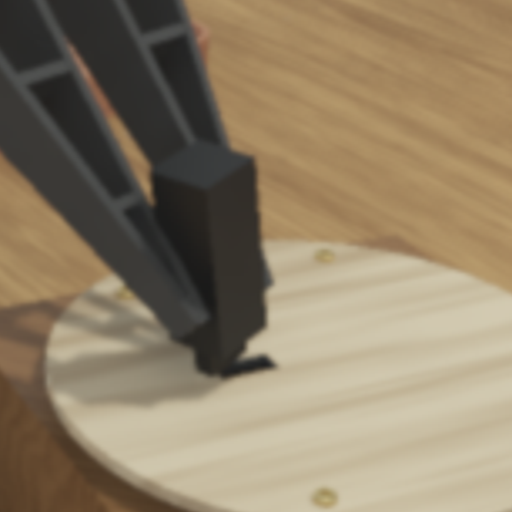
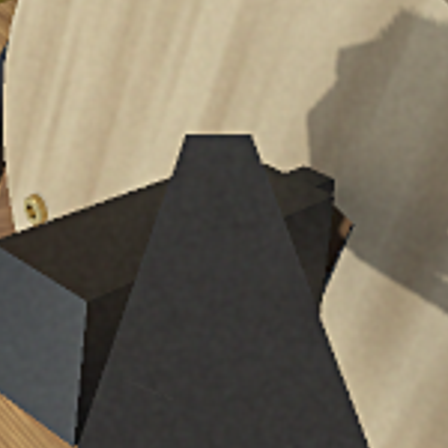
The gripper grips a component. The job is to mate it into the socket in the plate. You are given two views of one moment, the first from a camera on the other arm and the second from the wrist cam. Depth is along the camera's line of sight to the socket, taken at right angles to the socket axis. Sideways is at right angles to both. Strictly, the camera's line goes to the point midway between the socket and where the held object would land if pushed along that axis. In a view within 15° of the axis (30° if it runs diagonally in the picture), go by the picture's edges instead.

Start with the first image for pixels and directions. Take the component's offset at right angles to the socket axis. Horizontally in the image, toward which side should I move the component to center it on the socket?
The right.
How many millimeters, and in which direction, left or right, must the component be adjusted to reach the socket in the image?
4.4 mm, right
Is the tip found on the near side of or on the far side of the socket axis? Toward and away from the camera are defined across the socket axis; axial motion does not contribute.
Near side
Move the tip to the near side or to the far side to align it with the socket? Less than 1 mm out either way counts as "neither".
Far side
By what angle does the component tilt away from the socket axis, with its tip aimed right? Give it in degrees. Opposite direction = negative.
9
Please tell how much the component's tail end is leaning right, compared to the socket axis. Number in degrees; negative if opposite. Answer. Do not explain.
-9
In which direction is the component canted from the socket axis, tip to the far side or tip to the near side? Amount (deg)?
5 degrees to the far side
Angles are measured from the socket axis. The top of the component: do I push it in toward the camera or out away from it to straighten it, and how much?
Out away from the camera, 5 degrees
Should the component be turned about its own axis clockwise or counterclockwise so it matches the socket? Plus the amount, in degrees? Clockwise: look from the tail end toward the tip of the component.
22 degrees clockwise
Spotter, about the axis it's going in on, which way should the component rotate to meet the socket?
Clockwise
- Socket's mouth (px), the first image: [244, 366]
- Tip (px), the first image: [221, 362]
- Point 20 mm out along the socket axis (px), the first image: [253, 269]
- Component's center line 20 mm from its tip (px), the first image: [212, 268]
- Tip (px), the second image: [316, 215]
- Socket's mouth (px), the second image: [319, 243]
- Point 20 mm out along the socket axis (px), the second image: [187, 322]
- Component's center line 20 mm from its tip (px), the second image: [190, 271]
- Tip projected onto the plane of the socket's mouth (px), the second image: [330, 207]
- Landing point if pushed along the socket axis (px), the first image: [220, 372]
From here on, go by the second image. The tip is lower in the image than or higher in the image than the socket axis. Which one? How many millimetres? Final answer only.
2.6 mm higher
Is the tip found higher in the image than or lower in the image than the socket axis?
Higher
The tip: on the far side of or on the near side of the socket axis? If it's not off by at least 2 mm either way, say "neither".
Near side
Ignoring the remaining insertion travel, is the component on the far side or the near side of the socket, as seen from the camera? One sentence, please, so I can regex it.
It is on the near side.
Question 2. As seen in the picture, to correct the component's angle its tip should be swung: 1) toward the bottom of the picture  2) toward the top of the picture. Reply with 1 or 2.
2
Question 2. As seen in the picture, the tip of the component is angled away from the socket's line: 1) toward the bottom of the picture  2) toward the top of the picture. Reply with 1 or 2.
1
